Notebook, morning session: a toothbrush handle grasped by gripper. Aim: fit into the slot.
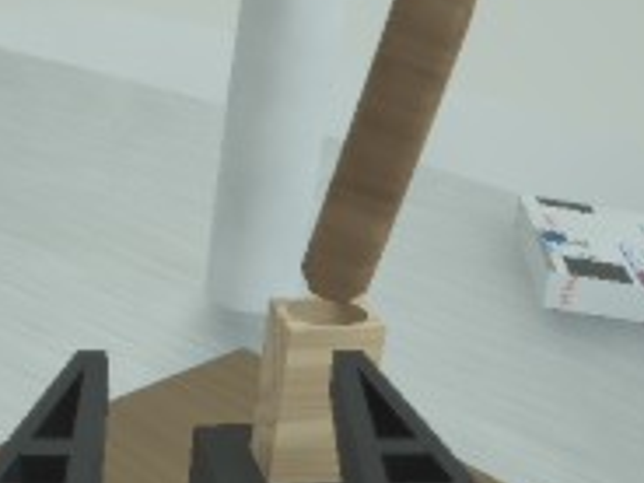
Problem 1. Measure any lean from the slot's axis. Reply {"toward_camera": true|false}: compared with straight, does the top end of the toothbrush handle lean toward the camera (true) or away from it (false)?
{"toward_camera": true}
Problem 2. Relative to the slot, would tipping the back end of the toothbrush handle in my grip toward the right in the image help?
No
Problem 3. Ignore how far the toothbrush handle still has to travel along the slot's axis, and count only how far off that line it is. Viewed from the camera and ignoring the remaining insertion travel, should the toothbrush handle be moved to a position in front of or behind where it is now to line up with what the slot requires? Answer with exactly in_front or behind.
behind
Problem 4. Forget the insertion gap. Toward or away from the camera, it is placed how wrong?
Too much toward the camera
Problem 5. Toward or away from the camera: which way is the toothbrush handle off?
Toward the camera
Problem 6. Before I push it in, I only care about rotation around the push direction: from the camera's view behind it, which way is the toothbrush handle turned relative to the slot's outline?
Clockwise
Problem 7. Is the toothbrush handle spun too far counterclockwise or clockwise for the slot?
Clockwise
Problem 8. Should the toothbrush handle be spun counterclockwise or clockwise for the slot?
Counterclockwise
